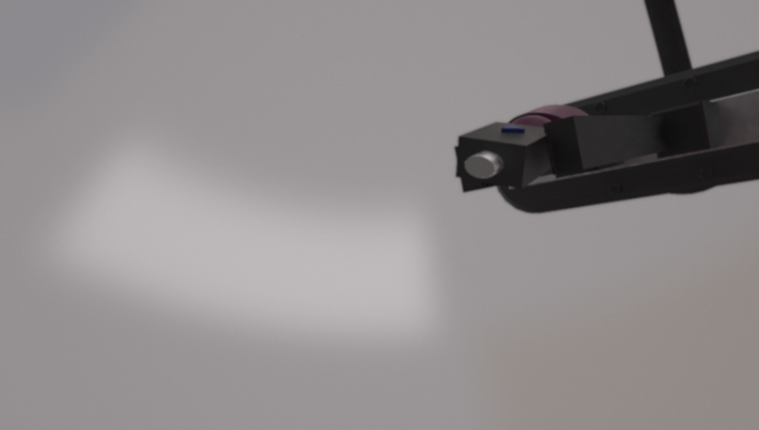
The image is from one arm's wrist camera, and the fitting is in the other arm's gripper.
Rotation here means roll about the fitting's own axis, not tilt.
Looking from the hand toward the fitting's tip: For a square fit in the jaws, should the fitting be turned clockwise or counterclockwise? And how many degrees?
clockwise, 21.2°

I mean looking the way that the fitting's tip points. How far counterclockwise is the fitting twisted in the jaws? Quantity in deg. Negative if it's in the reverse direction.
21.2
